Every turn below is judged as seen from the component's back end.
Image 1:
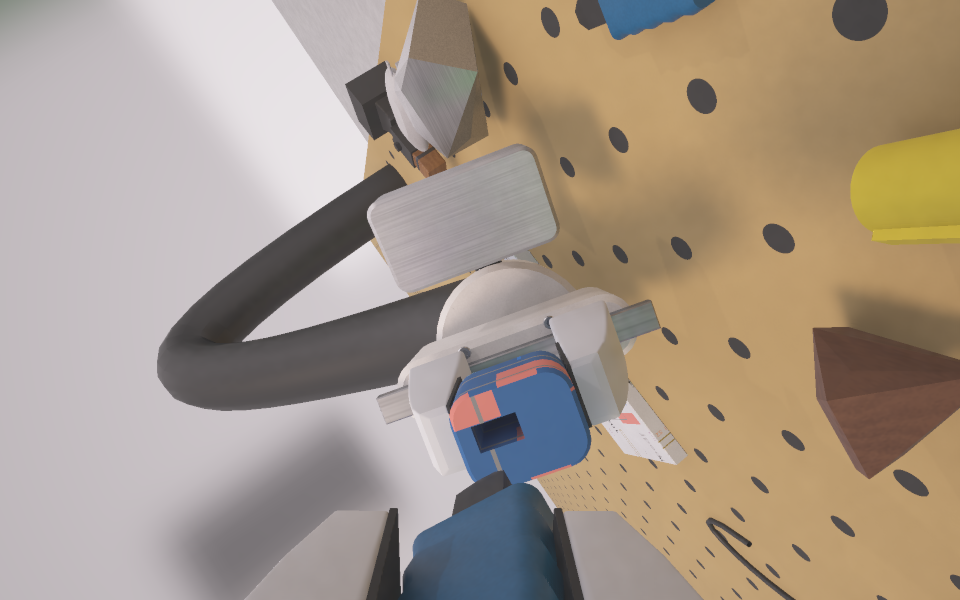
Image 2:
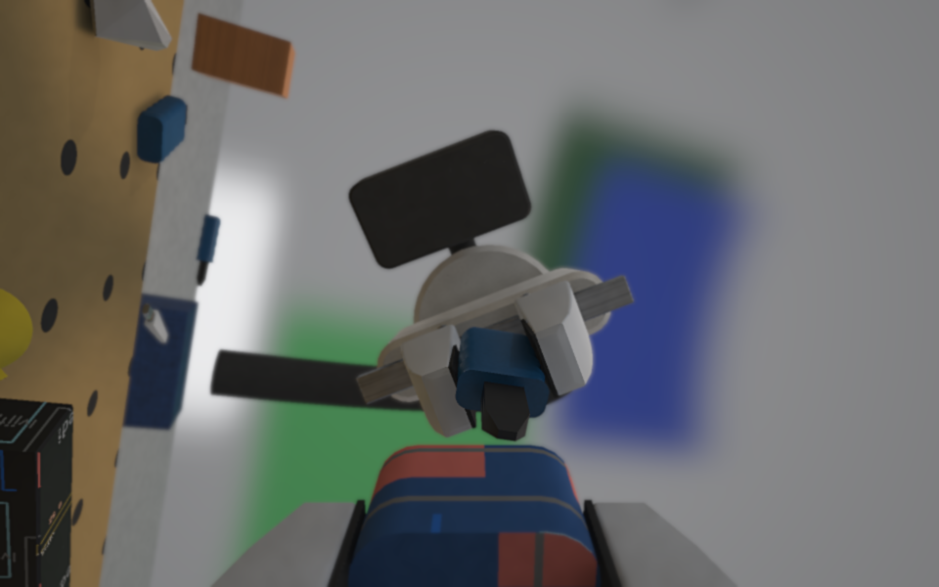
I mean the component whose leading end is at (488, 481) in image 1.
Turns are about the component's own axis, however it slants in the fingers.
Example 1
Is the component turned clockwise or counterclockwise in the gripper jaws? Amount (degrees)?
counterclockwise, 30°
